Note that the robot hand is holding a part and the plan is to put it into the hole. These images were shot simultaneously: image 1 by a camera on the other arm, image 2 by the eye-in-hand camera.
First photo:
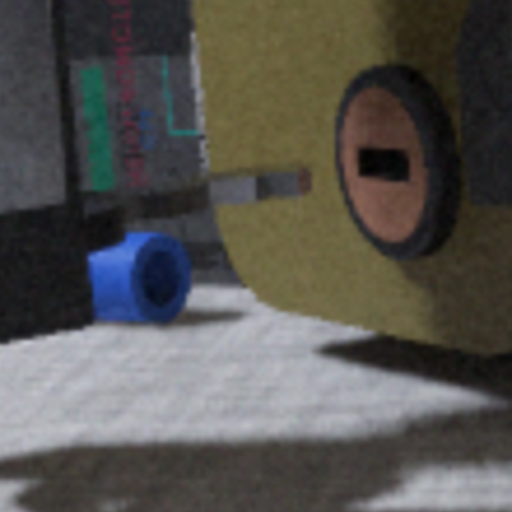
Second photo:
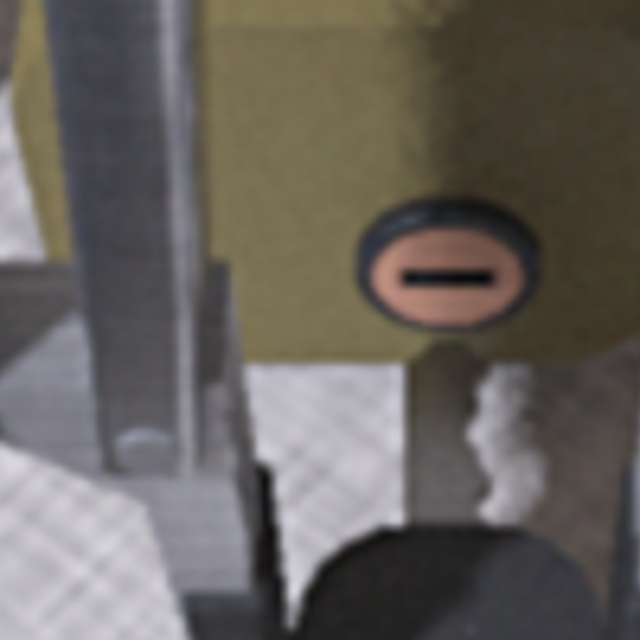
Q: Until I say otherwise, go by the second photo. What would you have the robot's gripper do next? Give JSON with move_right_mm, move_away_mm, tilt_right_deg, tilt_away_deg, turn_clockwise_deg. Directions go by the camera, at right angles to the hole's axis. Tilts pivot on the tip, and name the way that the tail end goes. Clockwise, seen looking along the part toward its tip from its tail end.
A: {"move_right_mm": 0.0, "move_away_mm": 0.0, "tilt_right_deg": 0, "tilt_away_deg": 0, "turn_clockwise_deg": 0}
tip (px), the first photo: [304, 176]
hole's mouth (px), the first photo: [383, 164]
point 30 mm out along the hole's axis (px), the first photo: [93, 211]
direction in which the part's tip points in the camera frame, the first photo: [0.91, -0.13, 0.39]
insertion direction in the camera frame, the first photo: [0.91, -0.13, 0.39]
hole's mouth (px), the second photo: [447, 277]
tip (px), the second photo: [447, 347]
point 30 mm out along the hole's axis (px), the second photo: [447, 536]
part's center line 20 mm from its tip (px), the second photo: [447, 522]
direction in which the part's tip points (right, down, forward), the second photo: [0.00, -0.88, 0.47]
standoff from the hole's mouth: 8.5 mm
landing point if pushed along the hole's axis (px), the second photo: [448, 277]
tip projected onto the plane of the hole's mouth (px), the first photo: [383, 163]
